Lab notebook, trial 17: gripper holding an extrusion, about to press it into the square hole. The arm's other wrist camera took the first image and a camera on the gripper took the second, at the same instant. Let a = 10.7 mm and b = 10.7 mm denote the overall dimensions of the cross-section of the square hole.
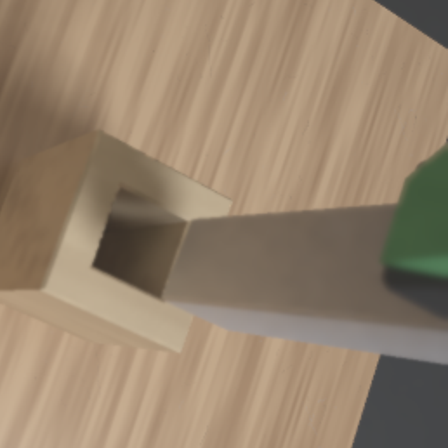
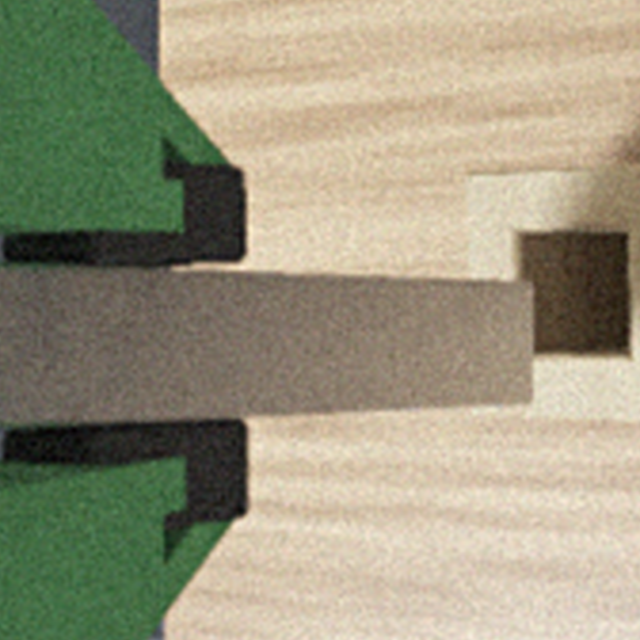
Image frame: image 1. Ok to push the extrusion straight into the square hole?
No. Swing the extrusion's tail end 3 degrees up in the image and 3 degrees farther from the camera, pivoting on its tip. Move the extrusion 4 mm up in the image and 2 mm closer to the camera. Then slide it straight in.

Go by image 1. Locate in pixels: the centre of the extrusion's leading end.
[213, 275]

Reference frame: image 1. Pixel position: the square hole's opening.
[142, 242]

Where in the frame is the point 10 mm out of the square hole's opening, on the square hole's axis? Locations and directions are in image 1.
[197, 236]

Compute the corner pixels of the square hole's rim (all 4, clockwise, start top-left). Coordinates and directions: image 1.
[121, 186], [189, 220], [162, 298], [92, 266]

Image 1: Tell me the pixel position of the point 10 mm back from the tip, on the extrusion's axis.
[280, 278]

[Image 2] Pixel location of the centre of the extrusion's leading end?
[483, 342]

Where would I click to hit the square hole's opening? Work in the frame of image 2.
[571, 291]

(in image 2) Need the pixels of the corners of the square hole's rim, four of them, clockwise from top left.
[516, 230], [625, 226], [629, 355], [519, 355]

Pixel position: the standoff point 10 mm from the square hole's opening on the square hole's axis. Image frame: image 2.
[508, 293]

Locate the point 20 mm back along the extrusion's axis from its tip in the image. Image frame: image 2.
[320, 343]

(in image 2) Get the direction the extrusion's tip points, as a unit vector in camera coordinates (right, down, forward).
[0.65, 0.09, 0.75]

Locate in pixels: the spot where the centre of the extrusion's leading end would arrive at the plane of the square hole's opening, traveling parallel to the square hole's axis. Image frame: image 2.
[543, 338]

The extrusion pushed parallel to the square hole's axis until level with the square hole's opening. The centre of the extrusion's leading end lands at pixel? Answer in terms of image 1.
[160, 276]

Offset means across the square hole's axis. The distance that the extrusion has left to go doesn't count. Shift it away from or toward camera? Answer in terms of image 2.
Toward
